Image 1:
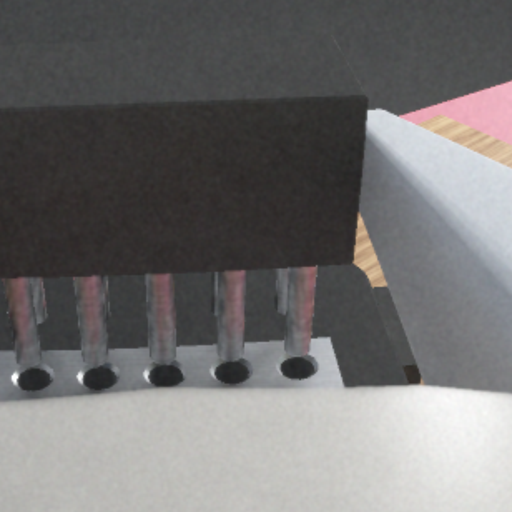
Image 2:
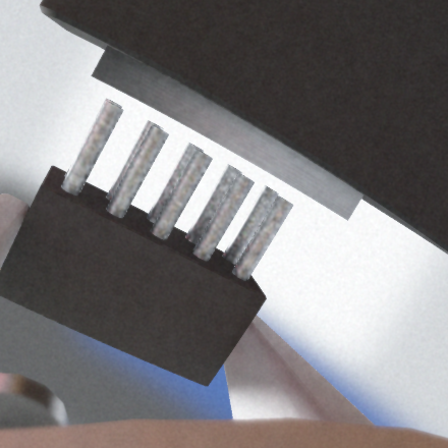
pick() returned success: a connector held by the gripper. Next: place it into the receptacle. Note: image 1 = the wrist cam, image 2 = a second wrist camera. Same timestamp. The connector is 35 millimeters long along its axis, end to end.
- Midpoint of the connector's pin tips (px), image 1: (162, 333)
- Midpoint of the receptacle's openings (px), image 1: (166, 395)
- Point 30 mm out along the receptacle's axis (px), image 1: (156, 171)
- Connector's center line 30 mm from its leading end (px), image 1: (153, 111)
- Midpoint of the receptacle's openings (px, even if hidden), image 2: (217, 141)
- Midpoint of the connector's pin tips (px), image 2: (200, 149)
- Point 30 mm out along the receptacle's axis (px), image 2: (124, 304)
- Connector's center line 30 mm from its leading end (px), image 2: (115, 298)
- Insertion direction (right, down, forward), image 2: [0.47, -0.84, -0.27]
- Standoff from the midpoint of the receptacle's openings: 3 mm
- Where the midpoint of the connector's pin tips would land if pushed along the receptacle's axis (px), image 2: (209, 134)
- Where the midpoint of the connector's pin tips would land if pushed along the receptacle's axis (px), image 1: (162, 351)

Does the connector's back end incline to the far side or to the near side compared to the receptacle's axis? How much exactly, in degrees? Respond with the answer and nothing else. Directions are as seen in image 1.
Near side, 1 deg

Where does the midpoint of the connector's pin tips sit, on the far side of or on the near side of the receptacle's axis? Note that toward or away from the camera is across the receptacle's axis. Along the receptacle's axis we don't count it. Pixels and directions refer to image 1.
Far side

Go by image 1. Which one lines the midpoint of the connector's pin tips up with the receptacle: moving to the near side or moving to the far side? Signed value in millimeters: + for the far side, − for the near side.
-8

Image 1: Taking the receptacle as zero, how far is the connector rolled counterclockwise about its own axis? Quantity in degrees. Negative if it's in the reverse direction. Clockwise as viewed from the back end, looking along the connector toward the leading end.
0

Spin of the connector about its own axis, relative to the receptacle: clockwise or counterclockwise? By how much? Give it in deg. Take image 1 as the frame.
0 deg
